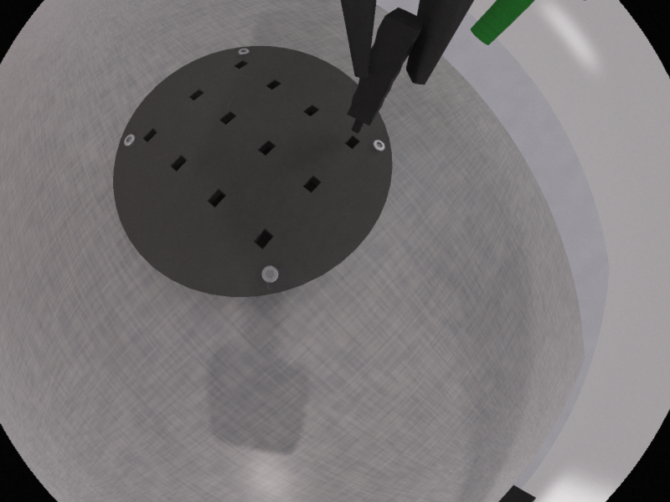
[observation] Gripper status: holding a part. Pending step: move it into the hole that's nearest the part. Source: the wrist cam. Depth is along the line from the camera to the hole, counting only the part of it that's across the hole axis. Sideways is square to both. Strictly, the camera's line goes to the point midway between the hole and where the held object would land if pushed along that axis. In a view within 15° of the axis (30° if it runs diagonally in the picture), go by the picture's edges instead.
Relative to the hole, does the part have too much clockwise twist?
No.
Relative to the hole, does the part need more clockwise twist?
Yes.
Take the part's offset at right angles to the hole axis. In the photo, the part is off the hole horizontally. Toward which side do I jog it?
The right side
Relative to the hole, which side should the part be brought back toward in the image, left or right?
Right
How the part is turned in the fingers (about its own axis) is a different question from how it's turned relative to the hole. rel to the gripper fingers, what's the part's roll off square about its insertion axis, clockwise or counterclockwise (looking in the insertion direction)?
clockwise
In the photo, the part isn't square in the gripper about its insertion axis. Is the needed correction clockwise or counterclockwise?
Counterclockwise
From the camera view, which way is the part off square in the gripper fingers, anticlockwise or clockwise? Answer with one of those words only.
clockwise
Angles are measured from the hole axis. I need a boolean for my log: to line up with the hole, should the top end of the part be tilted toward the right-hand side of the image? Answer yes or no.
yes
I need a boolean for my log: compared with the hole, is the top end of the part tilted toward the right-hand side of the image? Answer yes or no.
no
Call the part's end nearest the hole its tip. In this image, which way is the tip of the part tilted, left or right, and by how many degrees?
Right, 6 degrees
